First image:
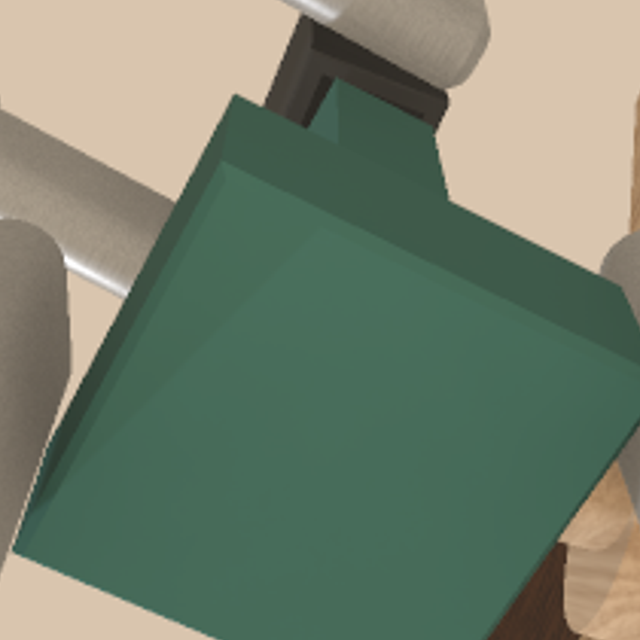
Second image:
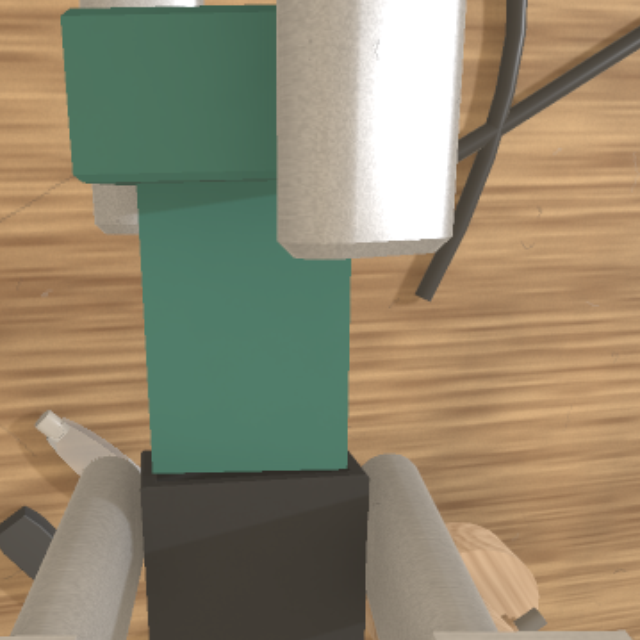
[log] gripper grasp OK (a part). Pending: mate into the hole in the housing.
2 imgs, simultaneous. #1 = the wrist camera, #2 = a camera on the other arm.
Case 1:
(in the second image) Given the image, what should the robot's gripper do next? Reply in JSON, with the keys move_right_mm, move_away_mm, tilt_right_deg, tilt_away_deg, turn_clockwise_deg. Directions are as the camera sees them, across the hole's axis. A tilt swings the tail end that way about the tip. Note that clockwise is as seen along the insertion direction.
{"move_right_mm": 0.0, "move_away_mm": 0.0, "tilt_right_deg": 0, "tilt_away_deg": 0, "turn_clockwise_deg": -6}

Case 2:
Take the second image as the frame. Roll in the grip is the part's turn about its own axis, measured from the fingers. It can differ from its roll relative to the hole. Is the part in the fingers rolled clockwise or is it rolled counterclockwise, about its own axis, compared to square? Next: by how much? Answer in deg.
27° clockwise

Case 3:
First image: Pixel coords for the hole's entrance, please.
(327, 198)

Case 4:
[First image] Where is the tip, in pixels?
(328, 200)

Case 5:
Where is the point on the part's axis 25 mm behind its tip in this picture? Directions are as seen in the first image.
(329, 282)

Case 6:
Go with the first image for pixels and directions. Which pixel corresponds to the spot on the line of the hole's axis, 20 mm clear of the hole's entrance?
(328, 261)

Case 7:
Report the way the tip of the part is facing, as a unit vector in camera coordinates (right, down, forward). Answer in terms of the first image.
[0.01, -0.37, 0.93]

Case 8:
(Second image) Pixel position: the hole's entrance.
(249, 461)

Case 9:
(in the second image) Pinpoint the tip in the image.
(249, 457)

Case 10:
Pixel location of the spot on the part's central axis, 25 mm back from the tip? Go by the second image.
(246, 309)

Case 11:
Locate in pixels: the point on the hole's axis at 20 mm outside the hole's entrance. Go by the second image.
(247, 345)

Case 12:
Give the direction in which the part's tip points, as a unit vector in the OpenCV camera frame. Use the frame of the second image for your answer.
[0.02, 0.96, 0.29]

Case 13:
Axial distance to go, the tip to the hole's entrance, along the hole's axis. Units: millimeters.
0.8 mm

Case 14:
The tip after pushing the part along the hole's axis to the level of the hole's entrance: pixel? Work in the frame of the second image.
(249, 461)

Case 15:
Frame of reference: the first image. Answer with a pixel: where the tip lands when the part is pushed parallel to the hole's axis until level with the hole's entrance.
(328, 198)
